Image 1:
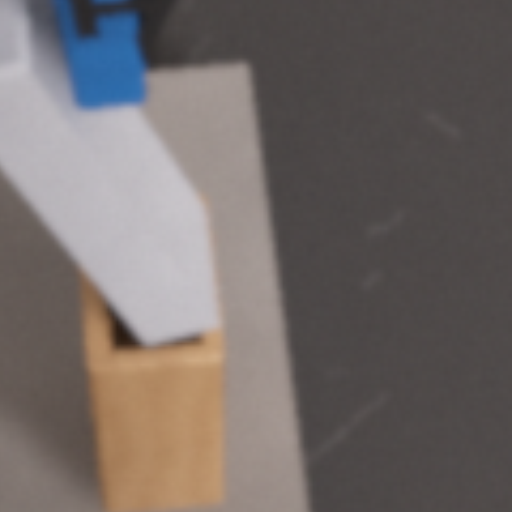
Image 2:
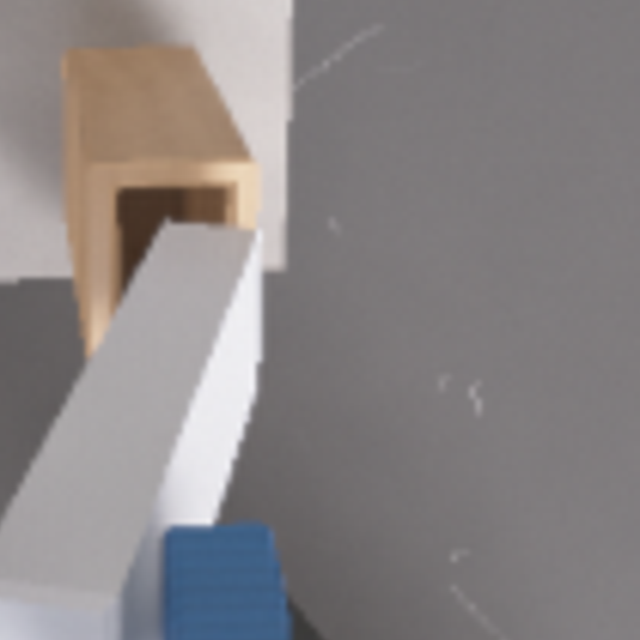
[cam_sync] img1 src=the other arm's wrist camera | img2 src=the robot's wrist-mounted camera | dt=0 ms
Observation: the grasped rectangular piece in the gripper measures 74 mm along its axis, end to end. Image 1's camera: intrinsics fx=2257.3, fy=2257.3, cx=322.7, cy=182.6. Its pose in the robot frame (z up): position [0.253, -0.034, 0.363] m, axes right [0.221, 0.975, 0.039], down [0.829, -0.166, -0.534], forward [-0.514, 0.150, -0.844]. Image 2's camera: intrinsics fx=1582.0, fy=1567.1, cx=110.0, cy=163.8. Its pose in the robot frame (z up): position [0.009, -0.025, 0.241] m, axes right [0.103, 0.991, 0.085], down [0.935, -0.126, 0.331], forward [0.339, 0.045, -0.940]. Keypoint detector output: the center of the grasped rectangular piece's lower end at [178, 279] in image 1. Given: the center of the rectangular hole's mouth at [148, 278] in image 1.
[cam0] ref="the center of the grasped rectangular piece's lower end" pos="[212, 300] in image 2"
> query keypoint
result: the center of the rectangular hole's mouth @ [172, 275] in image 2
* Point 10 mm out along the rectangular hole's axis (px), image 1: [146, 244]
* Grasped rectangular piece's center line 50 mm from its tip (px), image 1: [53, 109]
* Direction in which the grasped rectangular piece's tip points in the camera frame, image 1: [0.27, 0.47, 0.84]
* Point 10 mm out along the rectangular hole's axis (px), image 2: [183, 310]
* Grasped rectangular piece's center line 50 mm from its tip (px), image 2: [116, 532]
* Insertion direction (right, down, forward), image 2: [-0.09, -0.33, 0.94]
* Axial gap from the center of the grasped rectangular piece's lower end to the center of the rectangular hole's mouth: 2.9 mm
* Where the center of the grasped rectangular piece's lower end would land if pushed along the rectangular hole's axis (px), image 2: [209, 290]
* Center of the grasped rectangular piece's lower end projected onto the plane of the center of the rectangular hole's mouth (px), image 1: [178, 288]

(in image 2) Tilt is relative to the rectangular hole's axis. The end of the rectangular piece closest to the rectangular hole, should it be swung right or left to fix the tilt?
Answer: It should be swung left.

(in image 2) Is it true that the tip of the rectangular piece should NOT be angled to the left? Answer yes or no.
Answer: no

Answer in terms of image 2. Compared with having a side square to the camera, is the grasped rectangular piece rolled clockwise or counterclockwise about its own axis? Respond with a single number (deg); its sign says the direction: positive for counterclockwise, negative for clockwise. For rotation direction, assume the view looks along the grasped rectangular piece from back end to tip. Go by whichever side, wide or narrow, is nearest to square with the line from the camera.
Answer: 19

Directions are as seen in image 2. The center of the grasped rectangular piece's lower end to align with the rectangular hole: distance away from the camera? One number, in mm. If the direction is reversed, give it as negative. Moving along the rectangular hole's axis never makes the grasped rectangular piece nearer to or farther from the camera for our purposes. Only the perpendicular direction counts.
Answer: -3.4

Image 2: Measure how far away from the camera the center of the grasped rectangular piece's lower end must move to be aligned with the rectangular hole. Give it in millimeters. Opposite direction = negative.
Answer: -3.4

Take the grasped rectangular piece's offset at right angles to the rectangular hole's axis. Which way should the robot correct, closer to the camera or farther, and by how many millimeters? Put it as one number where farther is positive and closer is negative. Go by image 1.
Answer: +1.9 mm

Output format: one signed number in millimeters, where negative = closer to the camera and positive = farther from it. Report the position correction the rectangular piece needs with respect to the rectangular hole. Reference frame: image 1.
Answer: 1.9
